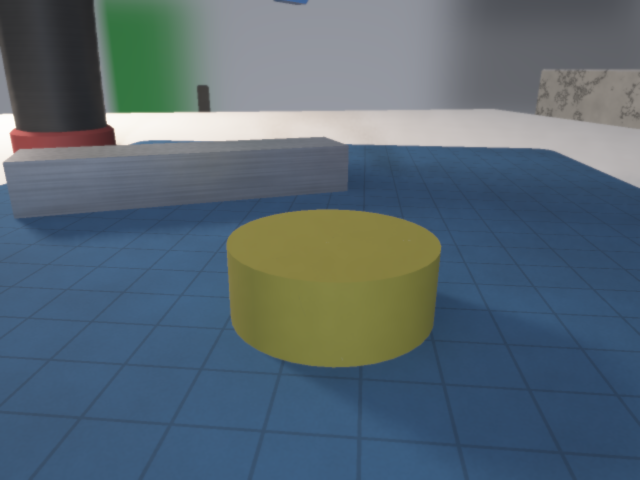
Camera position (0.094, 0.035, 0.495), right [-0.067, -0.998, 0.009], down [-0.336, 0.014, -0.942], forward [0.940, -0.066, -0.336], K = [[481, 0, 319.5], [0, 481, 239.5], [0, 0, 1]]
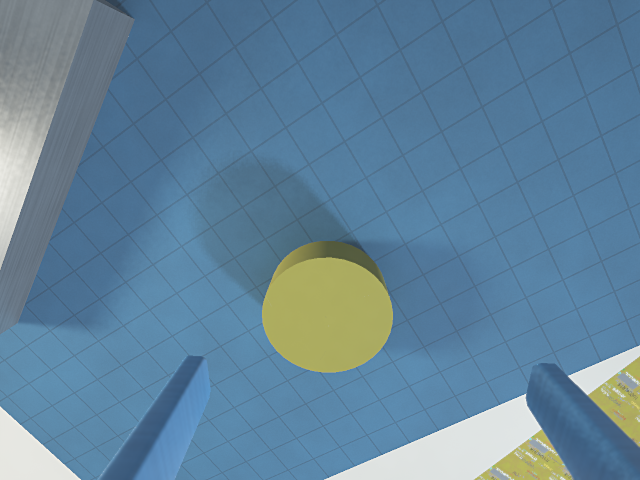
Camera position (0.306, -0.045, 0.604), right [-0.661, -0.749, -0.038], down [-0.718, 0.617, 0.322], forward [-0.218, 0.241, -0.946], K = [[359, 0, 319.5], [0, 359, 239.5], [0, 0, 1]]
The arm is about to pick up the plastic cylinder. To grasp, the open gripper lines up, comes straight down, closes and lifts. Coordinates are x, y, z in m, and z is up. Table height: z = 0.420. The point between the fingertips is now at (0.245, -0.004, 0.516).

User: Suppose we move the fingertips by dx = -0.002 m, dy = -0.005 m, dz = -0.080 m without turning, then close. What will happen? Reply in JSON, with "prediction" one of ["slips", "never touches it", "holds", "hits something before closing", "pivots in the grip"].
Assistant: {"prediction": "slips"}
